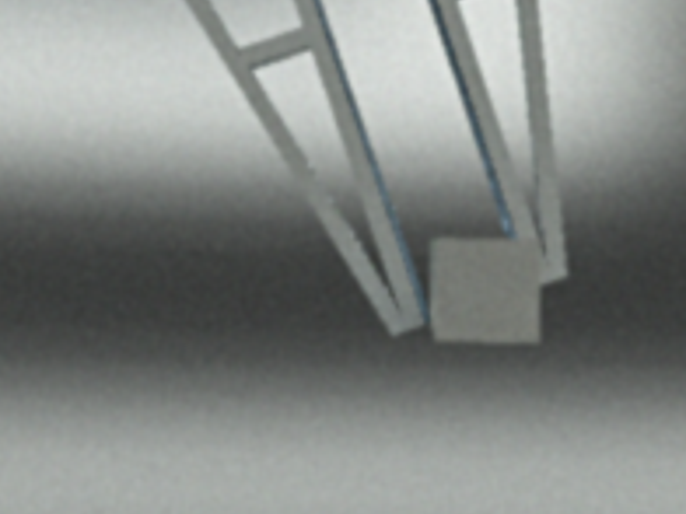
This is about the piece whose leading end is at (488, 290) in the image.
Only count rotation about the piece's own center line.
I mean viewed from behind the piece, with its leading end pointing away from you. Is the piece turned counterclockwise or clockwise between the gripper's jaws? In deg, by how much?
counterclockwise, 19.7°
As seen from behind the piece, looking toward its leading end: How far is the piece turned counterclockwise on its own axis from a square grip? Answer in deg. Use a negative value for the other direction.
+19.7
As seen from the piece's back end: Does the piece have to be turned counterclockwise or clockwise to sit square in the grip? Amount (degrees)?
clockwise, 19.7°
